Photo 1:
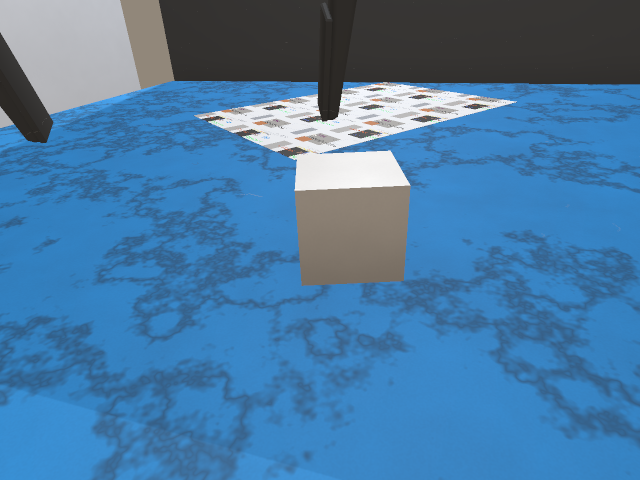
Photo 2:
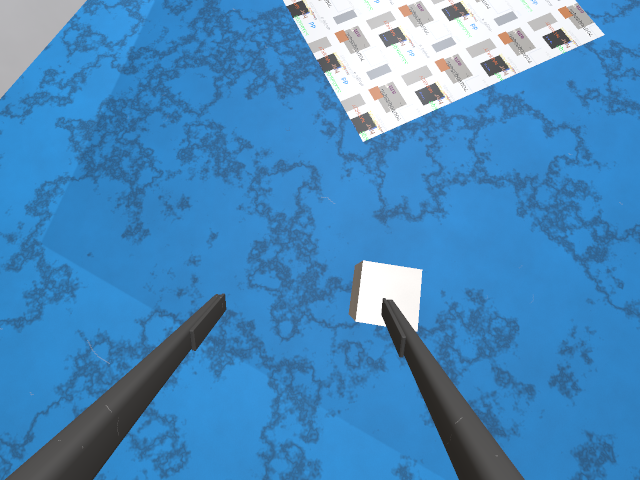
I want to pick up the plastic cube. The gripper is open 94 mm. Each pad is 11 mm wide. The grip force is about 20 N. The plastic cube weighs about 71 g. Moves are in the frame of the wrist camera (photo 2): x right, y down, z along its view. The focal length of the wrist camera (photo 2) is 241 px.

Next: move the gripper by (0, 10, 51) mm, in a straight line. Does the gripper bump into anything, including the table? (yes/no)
yes

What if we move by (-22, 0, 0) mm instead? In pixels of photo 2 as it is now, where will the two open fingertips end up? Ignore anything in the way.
(190, 301) and (345, 306)

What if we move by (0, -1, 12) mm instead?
(233, 295) and (377, 299)

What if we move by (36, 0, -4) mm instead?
(284, 303) and (445, 308)

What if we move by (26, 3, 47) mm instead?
(281, 289) and (398, 293)
